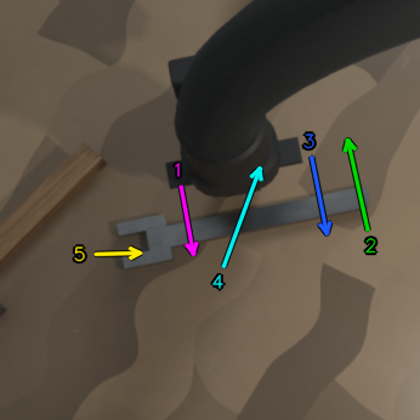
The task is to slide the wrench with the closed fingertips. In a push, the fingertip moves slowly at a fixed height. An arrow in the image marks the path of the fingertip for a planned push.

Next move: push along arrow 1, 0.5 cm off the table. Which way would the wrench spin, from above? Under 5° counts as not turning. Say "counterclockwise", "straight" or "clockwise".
counterclockwise
